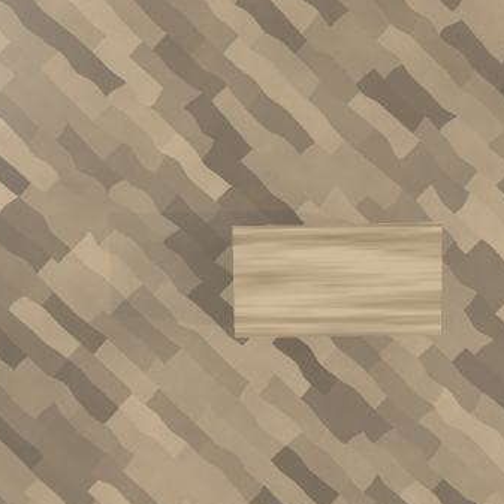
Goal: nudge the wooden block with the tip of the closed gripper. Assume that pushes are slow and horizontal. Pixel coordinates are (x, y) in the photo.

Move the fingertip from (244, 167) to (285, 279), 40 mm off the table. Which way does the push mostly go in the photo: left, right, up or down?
down

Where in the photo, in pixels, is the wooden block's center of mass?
(329, 281)

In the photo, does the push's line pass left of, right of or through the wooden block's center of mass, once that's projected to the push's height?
Left of it

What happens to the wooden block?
It slides, and turns counterclockwise by about 25° (seen from above).
